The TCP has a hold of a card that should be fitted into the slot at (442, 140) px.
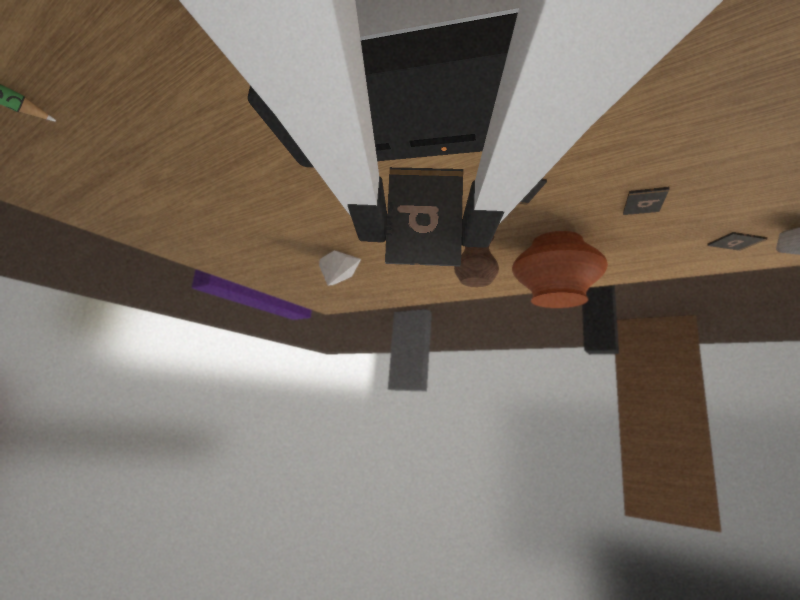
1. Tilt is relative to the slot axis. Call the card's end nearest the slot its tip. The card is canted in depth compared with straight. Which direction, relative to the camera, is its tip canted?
Toward the camera
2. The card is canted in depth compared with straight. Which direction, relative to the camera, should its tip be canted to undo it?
Away from the camera
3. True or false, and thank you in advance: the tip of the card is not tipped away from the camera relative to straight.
True
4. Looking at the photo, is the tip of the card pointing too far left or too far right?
It's pointing too far left.
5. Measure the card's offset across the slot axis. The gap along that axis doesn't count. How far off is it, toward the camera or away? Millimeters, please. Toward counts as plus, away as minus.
+20.0 mm
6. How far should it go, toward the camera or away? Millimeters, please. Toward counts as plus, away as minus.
-20.0 mm
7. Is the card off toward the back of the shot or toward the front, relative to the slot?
Toward the front
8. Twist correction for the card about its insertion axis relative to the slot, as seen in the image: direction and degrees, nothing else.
counterclockwise 13.2°
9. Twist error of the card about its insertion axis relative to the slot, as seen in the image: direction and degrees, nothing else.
clockwise 13.2°
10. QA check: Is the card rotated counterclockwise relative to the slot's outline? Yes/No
No
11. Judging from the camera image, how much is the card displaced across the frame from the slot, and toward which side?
5.0 mm toward the left
